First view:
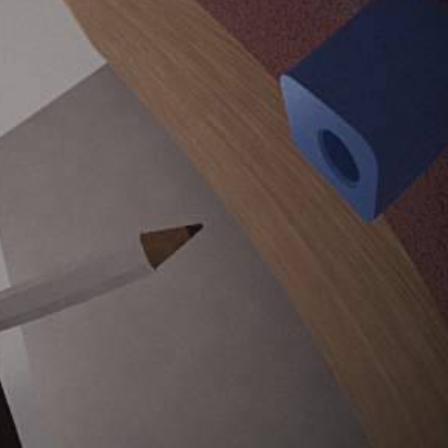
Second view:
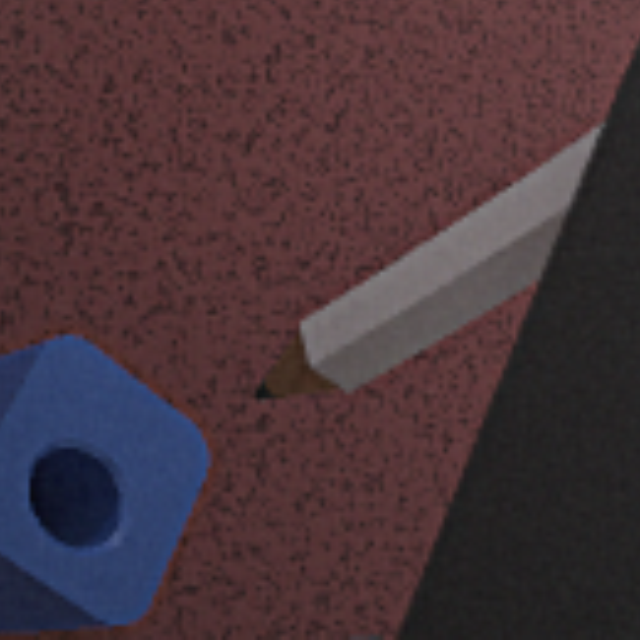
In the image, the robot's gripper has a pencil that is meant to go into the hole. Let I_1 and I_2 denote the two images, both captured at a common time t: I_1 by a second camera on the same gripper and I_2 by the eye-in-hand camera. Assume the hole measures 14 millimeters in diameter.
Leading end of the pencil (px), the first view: (202, 225)
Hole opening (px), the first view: (338, 158)
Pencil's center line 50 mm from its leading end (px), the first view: (27, 301)
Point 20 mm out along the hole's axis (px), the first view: (273, 210)
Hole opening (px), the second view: (80, 497)
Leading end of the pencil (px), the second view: (257, 396)
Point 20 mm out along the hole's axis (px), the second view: (165, 479)
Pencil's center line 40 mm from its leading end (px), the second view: (494, 252)
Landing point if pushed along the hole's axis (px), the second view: (97, 439)
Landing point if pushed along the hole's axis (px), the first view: (315, 140)
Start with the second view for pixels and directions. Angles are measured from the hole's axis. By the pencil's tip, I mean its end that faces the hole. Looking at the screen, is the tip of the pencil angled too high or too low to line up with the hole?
Too low
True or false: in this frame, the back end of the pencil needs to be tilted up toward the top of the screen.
False
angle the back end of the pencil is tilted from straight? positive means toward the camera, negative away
-5.9°
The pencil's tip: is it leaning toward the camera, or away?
toward
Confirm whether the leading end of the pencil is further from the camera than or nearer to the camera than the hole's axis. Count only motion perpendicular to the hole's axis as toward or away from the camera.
Further
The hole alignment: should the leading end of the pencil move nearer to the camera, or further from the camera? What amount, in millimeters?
Nearer, 5.6 mm
